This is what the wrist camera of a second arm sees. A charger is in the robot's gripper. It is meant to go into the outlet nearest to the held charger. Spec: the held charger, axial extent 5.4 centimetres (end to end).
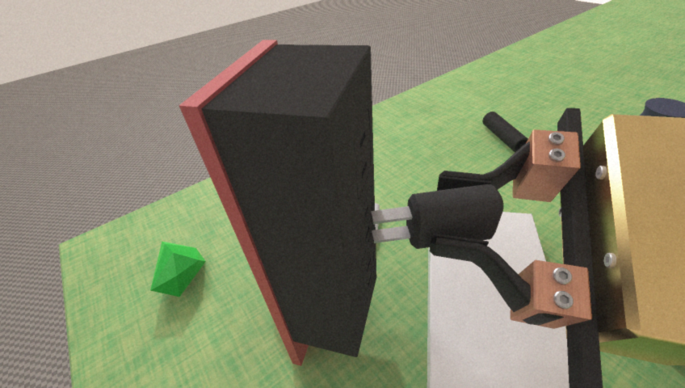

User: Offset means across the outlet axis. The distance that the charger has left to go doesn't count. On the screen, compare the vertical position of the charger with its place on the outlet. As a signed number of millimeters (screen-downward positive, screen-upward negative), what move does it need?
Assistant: -1 mm
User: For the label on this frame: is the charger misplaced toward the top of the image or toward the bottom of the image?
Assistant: Bottom
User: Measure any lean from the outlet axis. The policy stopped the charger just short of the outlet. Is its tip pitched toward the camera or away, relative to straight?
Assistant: Its tip is pitched toward the camera.
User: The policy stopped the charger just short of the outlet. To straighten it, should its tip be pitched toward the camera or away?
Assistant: Its tip should be pitched away from the camera.
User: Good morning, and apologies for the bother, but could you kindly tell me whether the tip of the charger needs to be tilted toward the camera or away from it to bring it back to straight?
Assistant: Away
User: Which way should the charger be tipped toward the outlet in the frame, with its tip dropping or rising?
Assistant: rising
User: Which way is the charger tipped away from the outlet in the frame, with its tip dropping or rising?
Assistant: dropping
